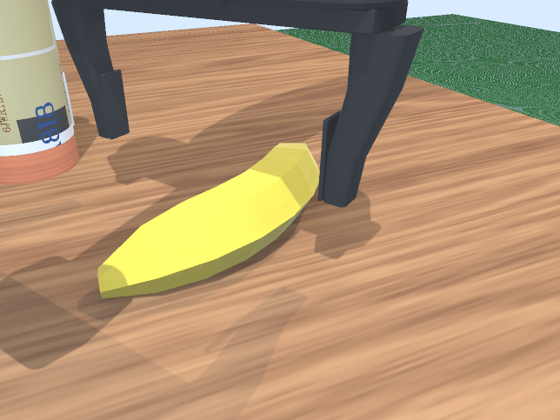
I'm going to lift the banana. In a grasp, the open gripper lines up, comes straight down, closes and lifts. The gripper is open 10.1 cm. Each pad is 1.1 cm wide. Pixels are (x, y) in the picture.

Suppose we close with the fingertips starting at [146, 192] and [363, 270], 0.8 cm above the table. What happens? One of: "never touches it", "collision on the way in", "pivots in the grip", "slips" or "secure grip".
secure grip
